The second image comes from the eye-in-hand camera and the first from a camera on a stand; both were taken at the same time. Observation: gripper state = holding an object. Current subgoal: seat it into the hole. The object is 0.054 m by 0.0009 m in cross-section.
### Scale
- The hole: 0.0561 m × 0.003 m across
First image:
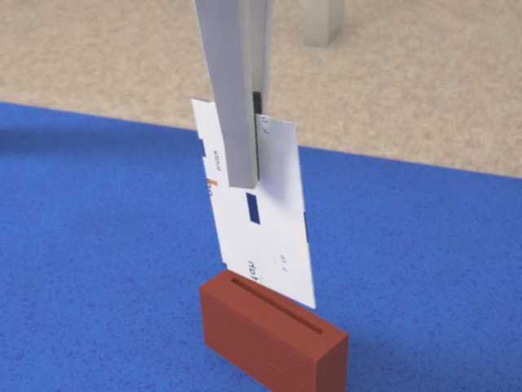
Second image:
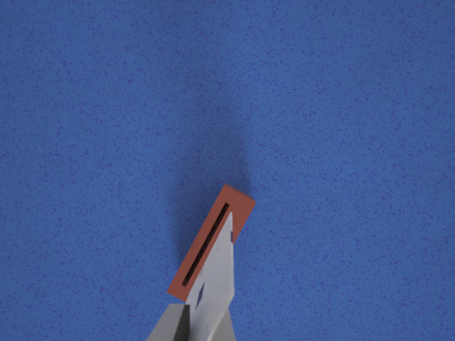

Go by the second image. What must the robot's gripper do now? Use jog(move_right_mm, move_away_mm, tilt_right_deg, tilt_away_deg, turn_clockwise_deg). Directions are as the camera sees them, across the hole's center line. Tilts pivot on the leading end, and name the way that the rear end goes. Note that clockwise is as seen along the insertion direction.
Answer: jog(-4.0, -1.2, -2, -5, 2)
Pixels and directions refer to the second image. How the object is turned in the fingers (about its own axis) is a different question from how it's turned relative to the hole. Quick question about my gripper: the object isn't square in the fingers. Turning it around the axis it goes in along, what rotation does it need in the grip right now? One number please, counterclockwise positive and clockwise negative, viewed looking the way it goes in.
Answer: 26.6°
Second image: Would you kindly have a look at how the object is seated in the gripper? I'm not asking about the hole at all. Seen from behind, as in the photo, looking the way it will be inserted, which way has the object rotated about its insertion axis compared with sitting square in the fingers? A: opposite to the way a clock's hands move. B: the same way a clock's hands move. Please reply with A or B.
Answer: B
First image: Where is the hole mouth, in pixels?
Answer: (275, 304)
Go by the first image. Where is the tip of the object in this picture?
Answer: (267, 286)
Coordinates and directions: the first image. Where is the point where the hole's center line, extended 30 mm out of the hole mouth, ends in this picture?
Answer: (273, 251)
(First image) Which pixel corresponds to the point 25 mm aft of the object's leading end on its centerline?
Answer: (260, 240)
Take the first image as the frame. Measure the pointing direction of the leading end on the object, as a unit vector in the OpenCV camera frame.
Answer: [0.13, 0.85, 0.51]
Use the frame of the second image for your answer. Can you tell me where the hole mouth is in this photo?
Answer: (205, 244)
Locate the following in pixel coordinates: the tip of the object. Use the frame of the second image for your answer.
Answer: (209, 254)
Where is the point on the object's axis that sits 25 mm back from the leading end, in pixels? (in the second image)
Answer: (205, 275)
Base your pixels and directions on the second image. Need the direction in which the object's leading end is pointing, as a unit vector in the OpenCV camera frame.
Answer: [0.01, -0.09, 1.00]
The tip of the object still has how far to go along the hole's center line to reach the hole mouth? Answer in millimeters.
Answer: 12.9 mm
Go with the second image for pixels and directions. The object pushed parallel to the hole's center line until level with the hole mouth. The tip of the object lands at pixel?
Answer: (211, 248)
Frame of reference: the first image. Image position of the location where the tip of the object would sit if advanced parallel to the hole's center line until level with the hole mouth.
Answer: (268, 308)
